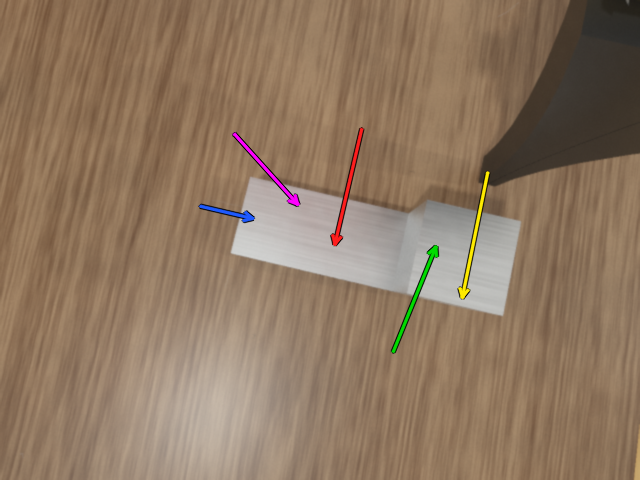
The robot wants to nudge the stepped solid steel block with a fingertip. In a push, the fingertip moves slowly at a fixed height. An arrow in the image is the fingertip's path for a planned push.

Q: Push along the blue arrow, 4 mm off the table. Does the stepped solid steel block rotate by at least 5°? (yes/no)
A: no
